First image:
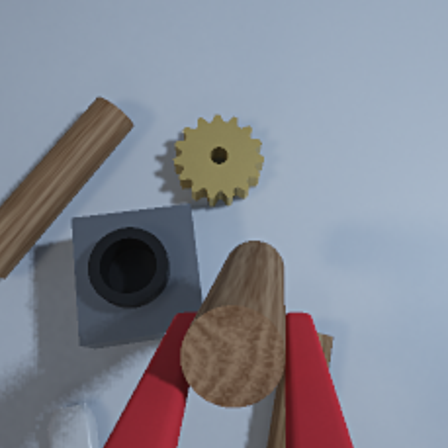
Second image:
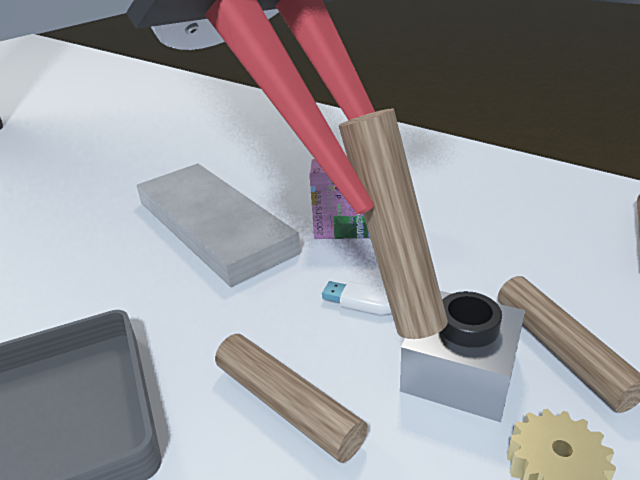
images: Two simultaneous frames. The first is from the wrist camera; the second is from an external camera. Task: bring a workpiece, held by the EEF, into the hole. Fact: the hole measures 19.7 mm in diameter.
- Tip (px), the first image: [254, 270]
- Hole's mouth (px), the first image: [128, 265]
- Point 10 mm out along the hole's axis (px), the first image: [124, 260]
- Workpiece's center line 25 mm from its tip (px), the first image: [250, 288]
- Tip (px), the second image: [421, 325]
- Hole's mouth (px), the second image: [470, 310]
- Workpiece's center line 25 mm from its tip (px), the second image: [405, 265]
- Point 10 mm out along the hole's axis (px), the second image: [472, 293]
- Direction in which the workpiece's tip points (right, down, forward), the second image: [0.29, 0.92, 0.28]
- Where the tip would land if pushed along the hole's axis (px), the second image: [419, 368]
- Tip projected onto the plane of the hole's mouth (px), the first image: [250, 280]

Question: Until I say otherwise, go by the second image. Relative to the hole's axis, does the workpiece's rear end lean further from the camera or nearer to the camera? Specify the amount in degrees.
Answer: 13° further

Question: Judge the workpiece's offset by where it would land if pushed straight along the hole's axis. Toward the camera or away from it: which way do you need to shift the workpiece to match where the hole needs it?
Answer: Away

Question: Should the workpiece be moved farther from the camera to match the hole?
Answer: Yes

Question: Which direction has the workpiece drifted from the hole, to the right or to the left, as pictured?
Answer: It has drifted to the left.

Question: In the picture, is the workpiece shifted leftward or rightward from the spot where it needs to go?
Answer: It's shifted leftward.

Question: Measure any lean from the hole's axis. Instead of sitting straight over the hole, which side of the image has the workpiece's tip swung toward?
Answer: Right

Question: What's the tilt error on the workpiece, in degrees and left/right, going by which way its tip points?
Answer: 17° right

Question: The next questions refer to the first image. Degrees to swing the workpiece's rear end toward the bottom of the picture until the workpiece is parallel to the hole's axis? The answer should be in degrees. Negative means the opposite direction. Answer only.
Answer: -21

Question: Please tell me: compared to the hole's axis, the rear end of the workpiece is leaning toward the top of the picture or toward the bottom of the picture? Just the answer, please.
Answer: Down

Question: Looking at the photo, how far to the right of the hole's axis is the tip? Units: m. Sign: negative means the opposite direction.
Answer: 0.043

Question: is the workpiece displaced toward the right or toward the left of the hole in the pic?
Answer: toward the right
